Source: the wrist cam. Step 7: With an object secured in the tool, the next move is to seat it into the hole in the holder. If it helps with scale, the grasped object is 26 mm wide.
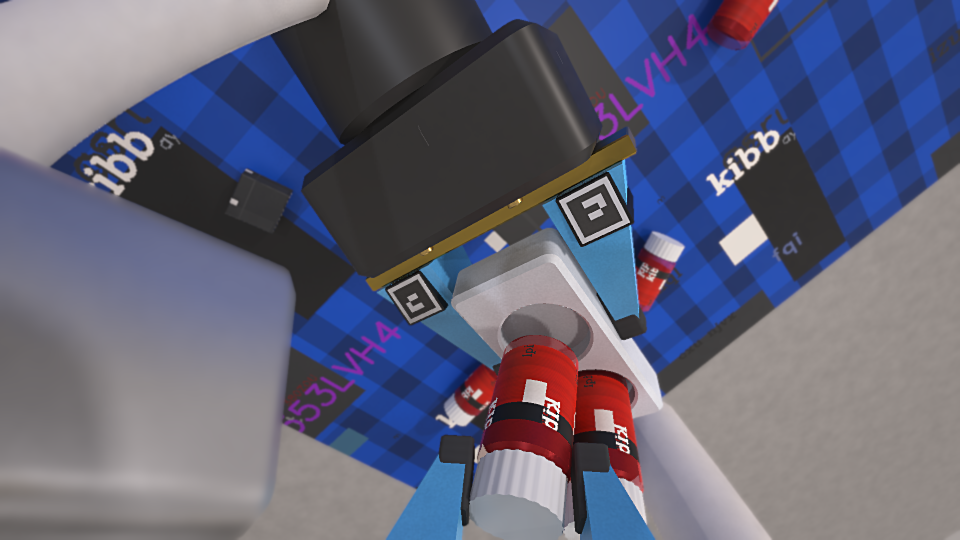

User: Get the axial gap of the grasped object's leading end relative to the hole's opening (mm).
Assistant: 3 mm

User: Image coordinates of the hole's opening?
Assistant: [544, 338]

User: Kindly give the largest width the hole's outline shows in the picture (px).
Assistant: 90 px

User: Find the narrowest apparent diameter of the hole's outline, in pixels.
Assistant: 62 px

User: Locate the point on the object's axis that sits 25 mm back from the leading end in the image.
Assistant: [530, 418]

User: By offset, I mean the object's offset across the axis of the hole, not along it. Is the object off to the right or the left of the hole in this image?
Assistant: The left

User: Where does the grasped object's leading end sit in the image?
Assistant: [540, 358]

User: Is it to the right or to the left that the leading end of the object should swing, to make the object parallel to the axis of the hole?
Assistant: left

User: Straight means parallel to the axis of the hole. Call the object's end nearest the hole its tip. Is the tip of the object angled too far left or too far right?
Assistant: Too far right

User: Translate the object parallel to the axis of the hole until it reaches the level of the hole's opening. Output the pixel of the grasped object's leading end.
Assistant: [540, 351]

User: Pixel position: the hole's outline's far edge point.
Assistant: [544, 367]

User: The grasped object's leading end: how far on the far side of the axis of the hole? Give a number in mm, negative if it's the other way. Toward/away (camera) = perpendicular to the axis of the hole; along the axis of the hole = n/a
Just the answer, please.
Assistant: 7

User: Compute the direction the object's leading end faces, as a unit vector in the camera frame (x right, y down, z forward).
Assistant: [0.21, -0.60, 0.78]

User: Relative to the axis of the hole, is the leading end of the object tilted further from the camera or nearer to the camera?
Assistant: further

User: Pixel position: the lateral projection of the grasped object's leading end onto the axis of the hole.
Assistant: [544, 345]
